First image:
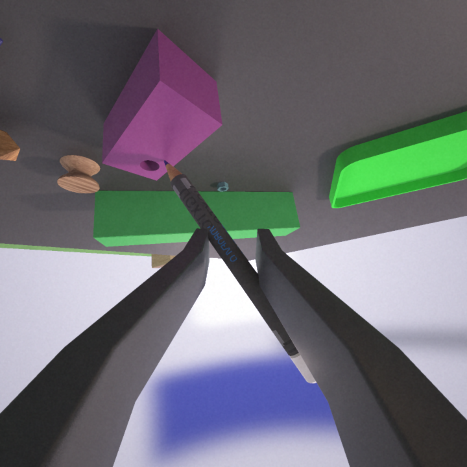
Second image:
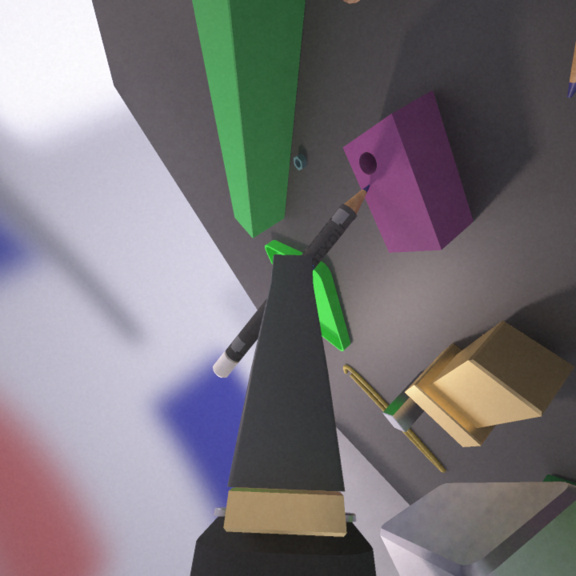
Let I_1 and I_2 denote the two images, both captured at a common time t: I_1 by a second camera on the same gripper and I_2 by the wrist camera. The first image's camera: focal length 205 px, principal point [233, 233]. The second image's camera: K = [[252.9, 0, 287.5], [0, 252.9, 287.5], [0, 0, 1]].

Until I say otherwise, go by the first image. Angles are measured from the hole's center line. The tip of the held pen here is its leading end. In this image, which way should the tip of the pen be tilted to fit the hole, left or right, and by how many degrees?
Right, 26 degrees

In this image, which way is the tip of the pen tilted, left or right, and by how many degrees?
Left, 26 degrees

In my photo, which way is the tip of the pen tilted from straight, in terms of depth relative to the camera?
Away from the camera

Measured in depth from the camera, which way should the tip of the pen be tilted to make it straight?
Toward the camera

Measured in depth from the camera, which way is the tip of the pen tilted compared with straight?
Away from the camera

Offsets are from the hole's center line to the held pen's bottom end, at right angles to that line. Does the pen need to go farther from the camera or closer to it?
Farther from the camera, by 6.3 mm.

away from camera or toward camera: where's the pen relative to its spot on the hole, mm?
toward camera, 6.3 mm

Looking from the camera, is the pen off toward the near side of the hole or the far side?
Near side

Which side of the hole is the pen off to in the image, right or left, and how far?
Right, 7.8 mm

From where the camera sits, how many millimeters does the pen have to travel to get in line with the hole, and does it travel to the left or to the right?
7.8 mm, to the left
